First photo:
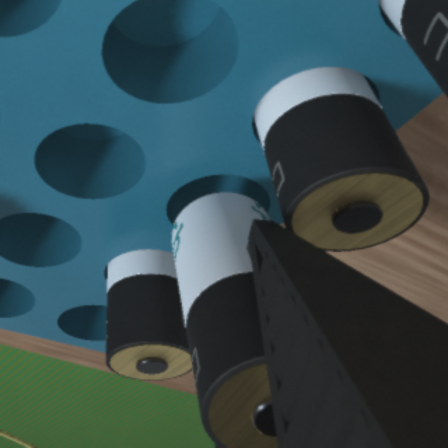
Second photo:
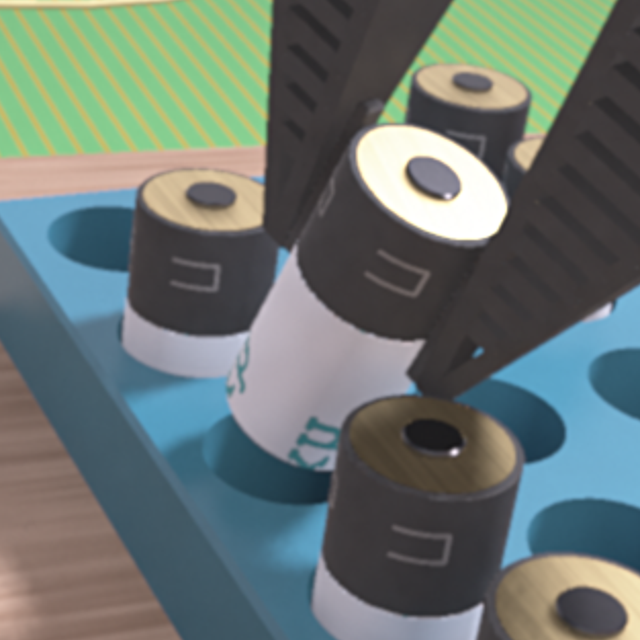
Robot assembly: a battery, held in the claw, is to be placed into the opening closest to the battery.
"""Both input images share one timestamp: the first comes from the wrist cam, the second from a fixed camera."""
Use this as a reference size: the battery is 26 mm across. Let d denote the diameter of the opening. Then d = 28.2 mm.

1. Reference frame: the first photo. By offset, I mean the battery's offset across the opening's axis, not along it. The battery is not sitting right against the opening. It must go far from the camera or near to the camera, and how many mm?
Far from the camera, by 0.9 mm.
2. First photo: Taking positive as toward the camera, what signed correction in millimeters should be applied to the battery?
-0.9 mm
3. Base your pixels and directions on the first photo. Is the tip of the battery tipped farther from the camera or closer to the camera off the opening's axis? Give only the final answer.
farther
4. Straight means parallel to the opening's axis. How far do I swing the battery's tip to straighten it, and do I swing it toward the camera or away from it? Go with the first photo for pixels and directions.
19°, toward the camera
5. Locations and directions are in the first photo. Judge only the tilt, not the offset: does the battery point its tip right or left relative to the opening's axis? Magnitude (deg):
left, 5°
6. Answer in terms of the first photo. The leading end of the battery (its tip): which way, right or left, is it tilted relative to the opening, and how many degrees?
Left, 5°
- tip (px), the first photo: (221, 234)
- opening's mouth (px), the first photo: (217, 208)
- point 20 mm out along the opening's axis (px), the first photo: (229, 274)
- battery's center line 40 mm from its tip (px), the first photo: (262, 363)
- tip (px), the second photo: (300, 407)
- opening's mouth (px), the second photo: (288, 453)
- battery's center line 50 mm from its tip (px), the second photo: (432, 181)
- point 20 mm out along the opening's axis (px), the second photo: (303, 348)
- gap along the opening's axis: 9.1 mm
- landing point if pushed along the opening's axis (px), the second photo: (293, 454)
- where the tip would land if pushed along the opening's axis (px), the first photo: (216, 206)
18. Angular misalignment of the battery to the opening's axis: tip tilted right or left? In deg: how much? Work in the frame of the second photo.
left, 16°
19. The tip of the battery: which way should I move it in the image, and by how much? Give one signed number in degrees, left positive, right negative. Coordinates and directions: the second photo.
-16°
